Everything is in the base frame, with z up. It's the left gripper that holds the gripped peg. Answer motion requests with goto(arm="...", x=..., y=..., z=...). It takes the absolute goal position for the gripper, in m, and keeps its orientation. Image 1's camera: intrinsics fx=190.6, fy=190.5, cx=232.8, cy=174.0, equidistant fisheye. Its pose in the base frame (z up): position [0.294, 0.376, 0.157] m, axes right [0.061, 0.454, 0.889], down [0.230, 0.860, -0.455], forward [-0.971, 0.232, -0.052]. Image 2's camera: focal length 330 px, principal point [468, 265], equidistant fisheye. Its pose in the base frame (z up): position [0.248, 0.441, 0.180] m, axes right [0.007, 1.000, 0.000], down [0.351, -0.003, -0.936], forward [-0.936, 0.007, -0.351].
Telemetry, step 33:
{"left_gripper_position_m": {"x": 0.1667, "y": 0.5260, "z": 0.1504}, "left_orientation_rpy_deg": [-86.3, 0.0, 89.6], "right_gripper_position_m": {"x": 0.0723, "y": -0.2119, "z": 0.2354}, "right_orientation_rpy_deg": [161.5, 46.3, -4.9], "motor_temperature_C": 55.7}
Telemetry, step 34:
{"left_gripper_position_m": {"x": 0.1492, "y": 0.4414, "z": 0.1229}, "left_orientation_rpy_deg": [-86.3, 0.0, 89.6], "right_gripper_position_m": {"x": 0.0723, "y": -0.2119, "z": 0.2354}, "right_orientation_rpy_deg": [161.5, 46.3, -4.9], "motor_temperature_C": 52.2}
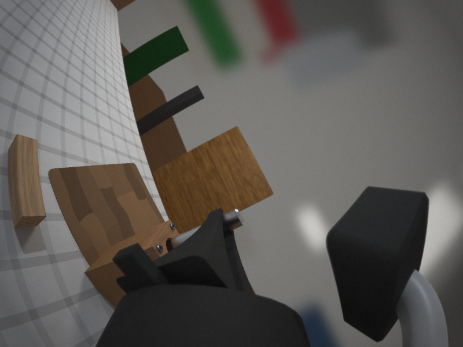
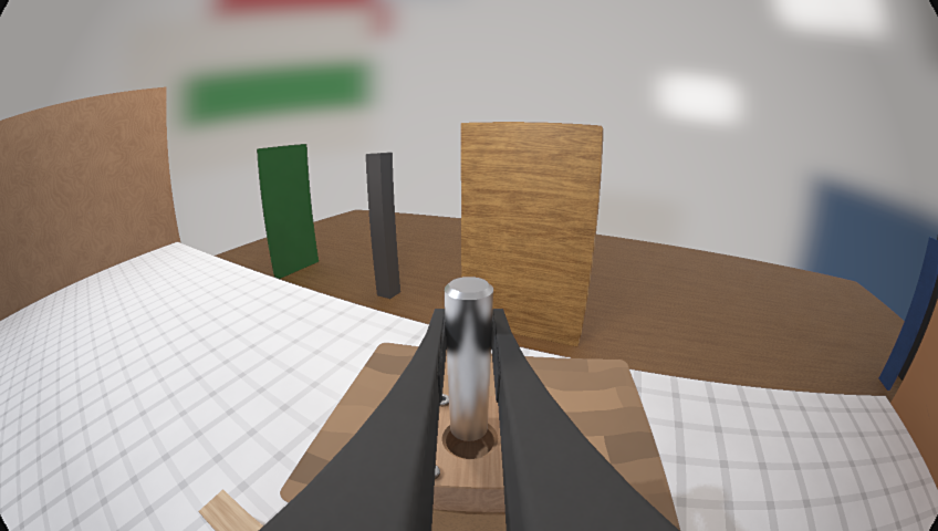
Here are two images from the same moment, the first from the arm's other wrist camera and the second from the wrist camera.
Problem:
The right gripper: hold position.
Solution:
goto(arm="right", x=0.0723, y=-0.2119, z=0.2354)
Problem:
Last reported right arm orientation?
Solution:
[161.5, 46.3, -4.9]
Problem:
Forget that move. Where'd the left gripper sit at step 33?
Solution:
{"x": 0.1667, "y": 0.5260, "z": 0.1504}
